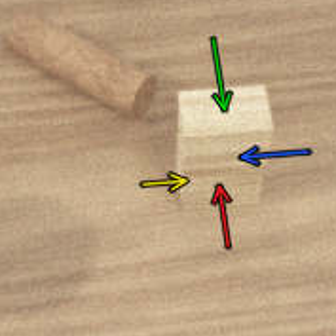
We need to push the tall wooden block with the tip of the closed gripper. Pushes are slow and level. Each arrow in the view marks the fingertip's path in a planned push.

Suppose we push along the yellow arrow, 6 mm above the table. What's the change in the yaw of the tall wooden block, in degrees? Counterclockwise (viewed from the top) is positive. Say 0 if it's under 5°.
0
